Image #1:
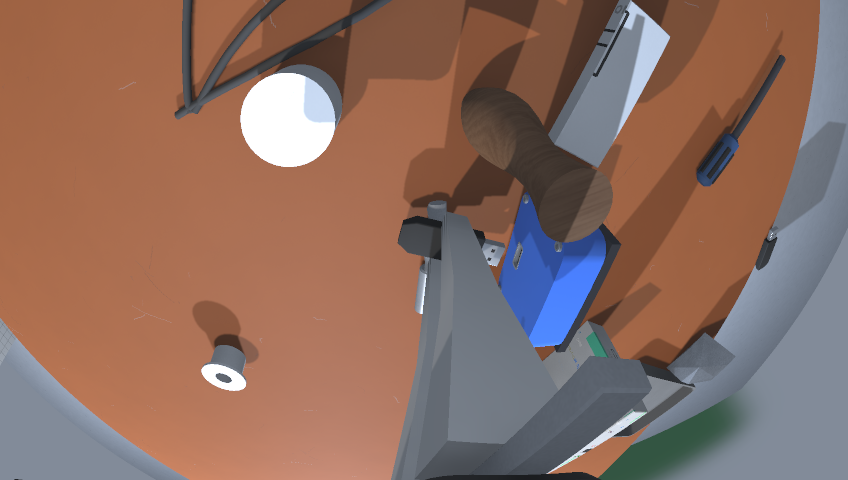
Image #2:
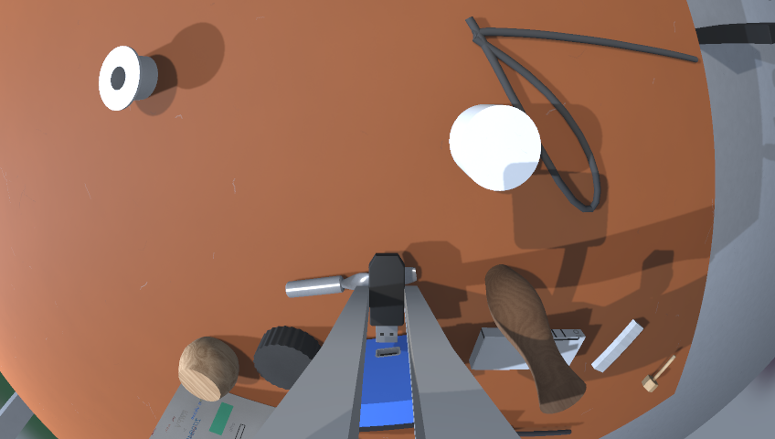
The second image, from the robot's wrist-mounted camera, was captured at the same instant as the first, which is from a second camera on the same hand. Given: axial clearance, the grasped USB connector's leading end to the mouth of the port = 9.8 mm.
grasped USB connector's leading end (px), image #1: [500, 254]
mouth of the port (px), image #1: [517, 256]
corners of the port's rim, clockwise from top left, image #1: [519, 243], [522, 249], [516, 268], [513, 262]
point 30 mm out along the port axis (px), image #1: [461, 255]
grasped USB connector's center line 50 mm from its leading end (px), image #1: [404, 232]
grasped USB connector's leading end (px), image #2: [386, 340]
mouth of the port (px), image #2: [387, 352]
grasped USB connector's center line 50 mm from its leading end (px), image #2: [386, 257]
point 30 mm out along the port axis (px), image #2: [378, 312]
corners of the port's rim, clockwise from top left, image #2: [377, 350], [398, 347], [398, 353], [377, 356]
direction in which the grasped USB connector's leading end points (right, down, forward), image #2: [0.00, 0.97, 0.25]
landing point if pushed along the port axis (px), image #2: [389, 352]
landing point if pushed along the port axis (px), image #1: [518, 255]

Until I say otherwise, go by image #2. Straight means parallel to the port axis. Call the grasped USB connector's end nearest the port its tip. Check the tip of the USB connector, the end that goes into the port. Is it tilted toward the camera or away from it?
Toward the camera

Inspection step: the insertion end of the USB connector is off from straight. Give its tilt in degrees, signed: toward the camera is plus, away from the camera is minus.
5°

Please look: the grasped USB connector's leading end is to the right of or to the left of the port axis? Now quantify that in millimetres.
right, 1 mm

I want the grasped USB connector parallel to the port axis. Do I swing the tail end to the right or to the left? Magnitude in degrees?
left, 10 degrees

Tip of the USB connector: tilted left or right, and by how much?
Left by 10°
